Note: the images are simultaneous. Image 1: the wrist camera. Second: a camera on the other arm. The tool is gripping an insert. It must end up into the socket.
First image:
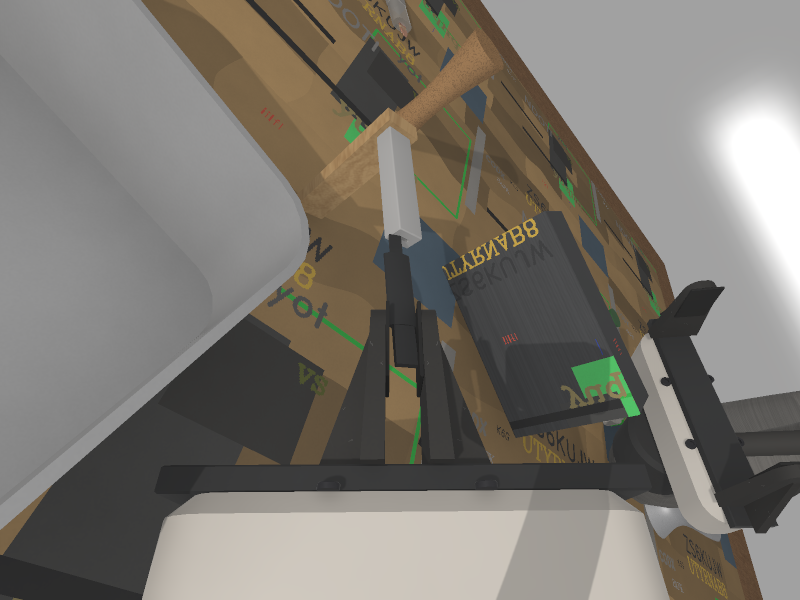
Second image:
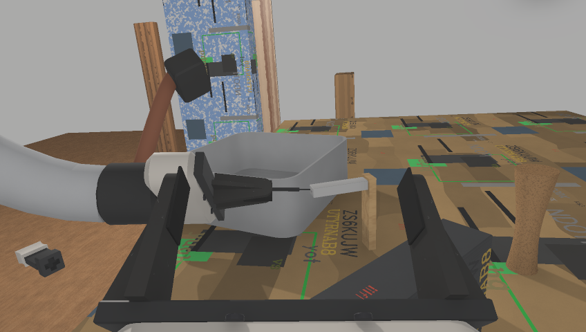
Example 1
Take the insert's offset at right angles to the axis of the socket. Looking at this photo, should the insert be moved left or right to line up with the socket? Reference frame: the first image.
It should be moved right.
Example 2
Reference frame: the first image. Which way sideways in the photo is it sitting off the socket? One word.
left
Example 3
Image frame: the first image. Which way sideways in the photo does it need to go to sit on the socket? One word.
right
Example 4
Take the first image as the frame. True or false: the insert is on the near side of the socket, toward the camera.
True
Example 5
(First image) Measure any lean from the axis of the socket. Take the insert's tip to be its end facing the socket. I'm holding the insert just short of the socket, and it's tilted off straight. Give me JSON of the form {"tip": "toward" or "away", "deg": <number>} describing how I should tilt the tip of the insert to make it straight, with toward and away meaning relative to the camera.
{"tip": "toward", "deg": 9}
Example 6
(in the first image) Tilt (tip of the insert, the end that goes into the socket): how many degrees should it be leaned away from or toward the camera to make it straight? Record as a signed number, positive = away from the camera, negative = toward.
-9°
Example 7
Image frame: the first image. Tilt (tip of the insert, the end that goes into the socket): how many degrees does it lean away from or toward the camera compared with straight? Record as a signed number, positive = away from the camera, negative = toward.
9°
